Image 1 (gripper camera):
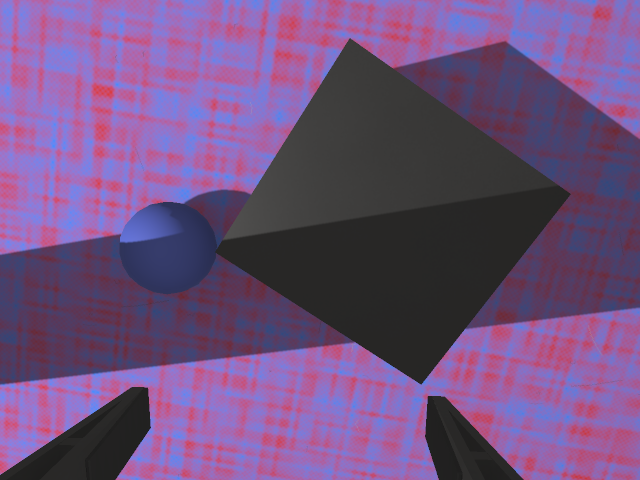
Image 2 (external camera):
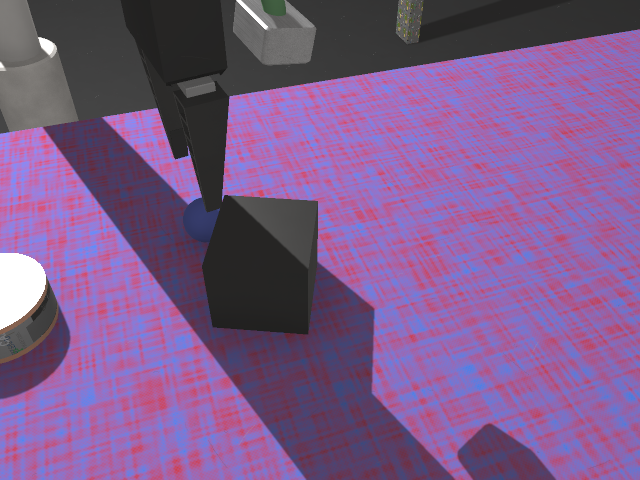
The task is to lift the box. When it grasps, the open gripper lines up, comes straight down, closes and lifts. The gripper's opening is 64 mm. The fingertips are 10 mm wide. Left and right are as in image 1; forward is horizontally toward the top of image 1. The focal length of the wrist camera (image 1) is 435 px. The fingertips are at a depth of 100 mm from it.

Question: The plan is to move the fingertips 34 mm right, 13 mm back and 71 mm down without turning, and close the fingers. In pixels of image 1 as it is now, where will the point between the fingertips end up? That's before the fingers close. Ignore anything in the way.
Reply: [392, 338]

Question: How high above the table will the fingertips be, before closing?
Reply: 42 mm

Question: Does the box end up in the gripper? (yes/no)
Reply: no

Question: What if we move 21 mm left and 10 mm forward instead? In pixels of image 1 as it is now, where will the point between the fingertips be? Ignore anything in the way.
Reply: [192, 370]

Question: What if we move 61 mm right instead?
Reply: [553, 417]
